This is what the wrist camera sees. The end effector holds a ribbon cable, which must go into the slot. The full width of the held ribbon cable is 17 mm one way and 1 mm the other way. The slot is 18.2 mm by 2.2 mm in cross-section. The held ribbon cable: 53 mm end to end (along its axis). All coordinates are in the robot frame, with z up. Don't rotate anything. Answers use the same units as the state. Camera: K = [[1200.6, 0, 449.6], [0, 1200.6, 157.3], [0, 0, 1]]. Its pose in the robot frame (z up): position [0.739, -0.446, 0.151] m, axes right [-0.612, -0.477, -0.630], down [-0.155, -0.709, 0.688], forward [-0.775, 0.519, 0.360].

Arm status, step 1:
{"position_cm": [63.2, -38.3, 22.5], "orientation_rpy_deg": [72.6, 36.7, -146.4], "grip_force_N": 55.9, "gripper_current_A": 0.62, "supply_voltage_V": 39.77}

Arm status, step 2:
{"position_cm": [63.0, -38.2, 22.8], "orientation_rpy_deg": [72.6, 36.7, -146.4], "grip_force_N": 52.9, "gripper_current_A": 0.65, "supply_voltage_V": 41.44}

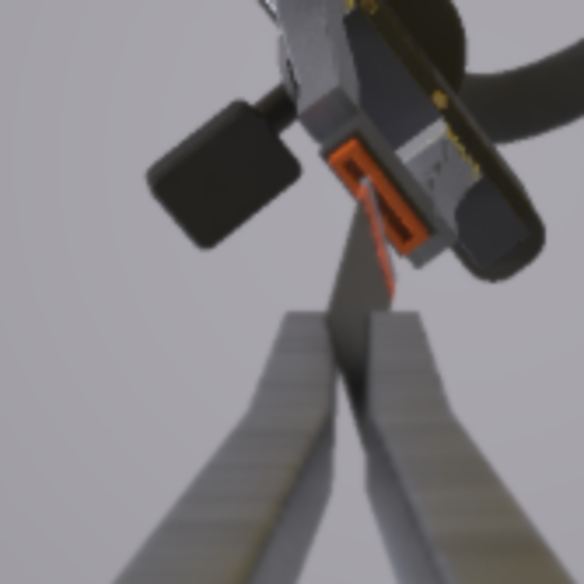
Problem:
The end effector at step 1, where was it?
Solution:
[63.2, -38.3, 22.5]
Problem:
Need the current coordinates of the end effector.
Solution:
[63.0, -38.2, 22.8]
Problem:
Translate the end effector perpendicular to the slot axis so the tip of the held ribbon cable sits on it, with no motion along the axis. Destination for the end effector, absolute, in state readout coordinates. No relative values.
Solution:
[62.9, -38.3, 23.0]
